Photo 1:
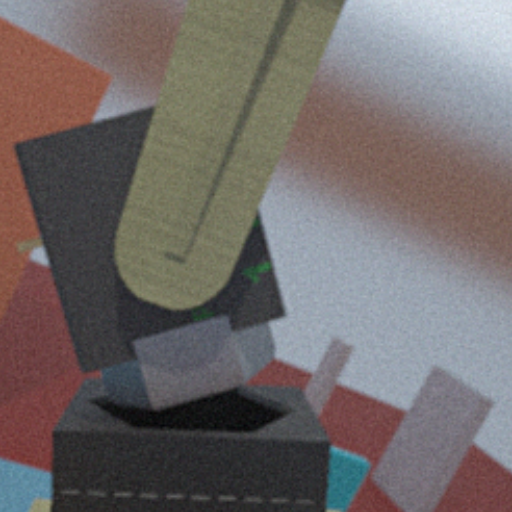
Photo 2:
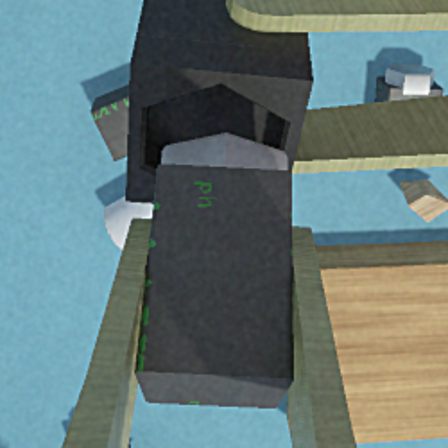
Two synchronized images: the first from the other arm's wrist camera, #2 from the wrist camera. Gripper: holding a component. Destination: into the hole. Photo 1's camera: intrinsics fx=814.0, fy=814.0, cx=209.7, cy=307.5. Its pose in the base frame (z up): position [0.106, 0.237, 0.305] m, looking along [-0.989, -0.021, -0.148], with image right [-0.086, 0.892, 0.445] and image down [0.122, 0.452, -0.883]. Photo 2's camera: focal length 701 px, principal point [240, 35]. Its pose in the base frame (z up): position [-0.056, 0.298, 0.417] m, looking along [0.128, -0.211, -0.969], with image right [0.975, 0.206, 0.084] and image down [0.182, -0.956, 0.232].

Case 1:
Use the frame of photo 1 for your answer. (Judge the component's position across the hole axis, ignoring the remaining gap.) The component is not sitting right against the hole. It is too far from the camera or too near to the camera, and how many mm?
Too near to the camera, by 3 mm.
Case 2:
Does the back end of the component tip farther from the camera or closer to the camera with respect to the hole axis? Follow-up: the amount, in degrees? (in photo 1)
Closer, 0.7°
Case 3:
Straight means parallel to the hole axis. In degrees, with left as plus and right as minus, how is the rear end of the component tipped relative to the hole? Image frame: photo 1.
+17.9°
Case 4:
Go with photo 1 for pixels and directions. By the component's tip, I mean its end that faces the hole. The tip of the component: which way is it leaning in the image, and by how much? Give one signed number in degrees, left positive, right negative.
-17.9°
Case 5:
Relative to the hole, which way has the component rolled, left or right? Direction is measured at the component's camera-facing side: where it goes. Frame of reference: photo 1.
Right
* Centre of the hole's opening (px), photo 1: [192, 405]
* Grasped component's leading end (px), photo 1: [194, 380]
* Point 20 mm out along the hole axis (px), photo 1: [197, 295]
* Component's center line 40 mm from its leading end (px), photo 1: [132, 158]
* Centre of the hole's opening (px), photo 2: [212, 145]
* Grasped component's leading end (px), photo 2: [224, 163]
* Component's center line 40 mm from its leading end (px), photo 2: [214, 357]
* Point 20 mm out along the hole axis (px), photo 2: [209, 215]
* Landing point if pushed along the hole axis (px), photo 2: [224, 146]
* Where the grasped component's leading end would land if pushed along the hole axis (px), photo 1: [193, 409]
